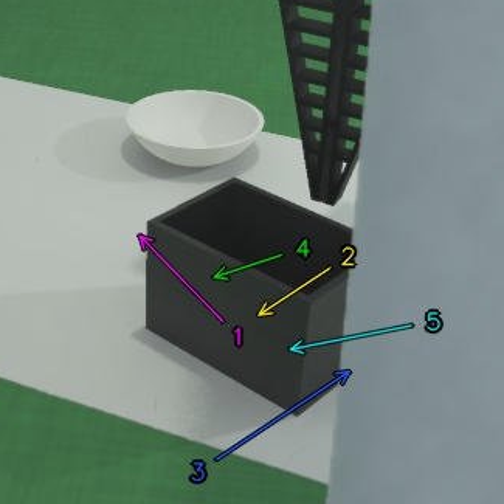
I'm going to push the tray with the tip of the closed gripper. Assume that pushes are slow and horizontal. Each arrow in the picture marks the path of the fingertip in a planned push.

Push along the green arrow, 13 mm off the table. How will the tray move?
It slides, and turns counterclockwise by about 25° (seen from above).
